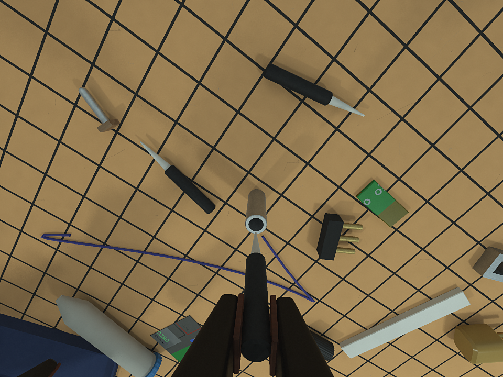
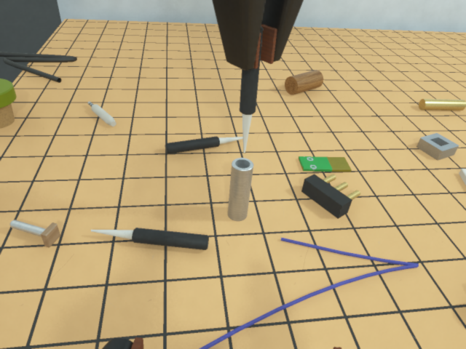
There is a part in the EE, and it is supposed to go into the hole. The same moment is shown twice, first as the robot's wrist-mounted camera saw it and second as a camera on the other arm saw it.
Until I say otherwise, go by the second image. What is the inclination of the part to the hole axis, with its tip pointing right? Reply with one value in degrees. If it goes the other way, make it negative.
+1
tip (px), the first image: (255, 232)
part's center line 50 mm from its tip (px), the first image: (255, 292)
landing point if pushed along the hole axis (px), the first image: (255, 225)
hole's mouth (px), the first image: (256, 224)
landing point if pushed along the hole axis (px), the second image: (242, 164)
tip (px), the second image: (244, 152)
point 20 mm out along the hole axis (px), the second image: (245, 137)
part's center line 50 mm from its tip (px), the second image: (250, 74)
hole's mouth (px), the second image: (242, 163)
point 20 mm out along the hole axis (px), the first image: (255, 242)
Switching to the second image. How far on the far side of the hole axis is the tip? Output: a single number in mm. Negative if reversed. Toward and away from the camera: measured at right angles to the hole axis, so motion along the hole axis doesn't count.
0
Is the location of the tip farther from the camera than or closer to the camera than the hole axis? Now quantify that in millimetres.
0 mm
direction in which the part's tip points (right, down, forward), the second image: [-0.05, 0.82, 0.56]
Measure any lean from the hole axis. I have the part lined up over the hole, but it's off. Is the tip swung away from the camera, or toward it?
Toward the camera.
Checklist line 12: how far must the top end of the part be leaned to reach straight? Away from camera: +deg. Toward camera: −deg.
-3°
